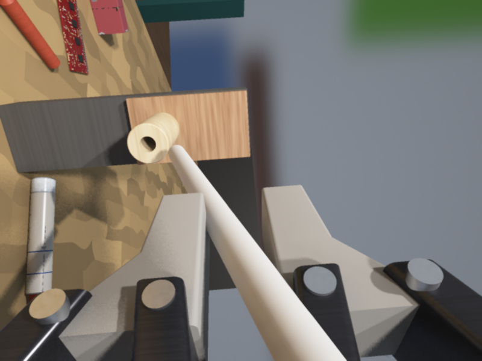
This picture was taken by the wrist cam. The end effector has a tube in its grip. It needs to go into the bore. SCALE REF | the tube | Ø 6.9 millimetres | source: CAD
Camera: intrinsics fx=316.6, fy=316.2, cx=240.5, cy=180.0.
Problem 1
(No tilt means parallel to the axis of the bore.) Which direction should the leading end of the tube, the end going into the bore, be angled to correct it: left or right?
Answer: right
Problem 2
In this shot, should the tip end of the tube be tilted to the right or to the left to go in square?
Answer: It should be tilted to the right.
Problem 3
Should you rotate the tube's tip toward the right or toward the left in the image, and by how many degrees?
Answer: Toward the right, 16°
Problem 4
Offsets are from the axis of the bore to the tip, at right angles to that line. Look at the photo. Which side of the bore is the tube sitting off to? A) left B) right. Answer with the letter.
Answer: B
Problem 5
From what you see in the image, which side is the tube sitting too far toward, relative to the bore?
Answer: The right
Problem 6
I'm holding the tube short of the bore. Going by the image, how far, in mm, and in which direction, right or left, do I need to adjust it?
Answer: 15 mm, left
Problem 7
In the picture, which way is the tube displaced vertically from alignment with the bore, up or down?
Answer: Down
